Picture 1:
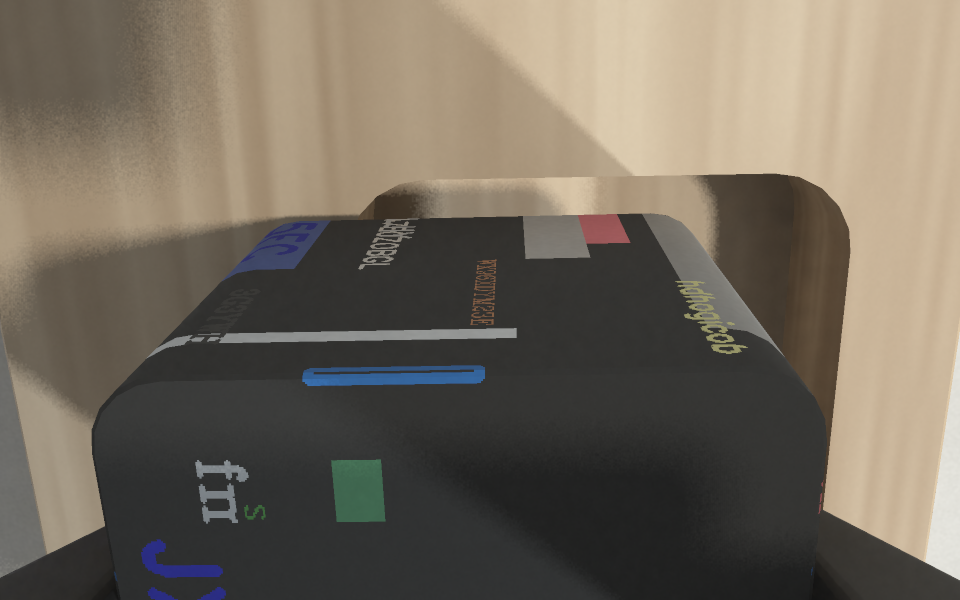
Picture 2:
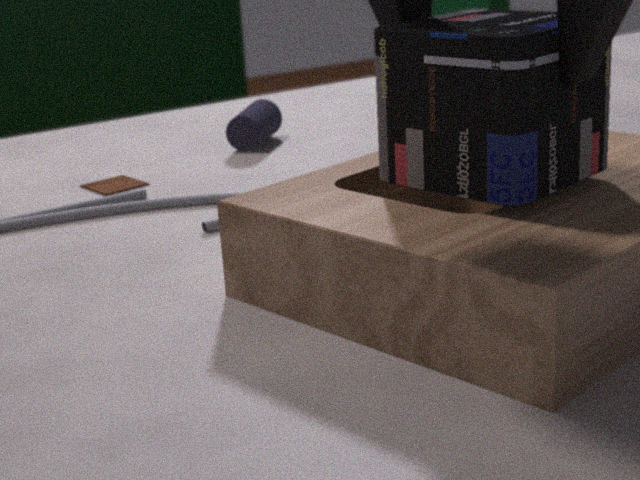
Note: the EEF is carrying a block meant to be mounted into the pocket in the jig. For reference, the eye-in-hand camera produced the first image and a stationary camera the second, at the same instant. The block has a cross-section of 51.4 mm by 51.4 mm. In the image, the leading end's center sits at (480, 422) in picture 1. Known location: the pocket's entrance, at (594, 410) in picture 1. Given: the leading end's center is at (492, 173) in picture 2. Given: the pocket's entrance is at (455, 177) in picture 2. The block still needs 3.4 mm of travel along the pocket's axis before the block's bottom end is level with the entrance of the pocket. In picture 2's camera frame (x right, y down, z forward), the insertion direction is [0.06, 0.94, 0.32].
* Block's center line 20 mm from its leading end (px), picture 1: (475, 509)
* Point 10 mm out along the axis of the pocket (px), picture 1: (601, 448)
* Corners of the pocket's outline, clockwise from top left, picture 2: (321, 184), (440, 145), (590, 169), (476, 217)
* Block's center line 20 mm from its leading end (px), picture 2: (492, 107)
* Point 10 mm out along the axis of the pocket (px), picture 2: (455, 145)
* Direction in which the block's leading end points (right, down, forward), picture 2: [0.06, 0.94, 0.32]
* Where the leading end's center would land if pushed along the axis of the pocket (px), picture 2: (492, 184)
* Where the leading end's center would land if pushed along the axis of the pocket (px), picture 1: (481, 410)
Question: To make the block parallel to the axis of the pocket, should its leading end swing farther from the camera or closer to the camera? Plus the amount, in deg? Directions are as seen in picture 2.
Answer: 0°
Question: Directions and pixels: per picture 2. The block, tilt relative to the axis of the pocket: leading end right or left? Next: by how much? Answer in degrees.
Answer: 0°
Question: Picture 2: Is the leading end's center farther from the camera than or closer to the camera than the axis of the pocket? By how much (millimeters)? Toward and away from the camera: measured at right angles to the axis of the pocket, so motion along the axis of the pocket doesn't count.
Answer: 9 mm closer
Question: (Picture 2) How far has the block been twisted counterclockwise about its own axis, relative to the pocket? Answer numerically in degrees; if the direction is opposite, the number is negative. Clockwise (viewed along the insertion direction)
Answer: 0
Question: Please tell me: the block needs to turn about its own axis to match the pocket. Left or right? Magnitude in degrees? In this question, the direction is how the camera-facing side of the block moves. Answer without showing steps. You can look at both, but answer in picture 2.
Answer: 0°
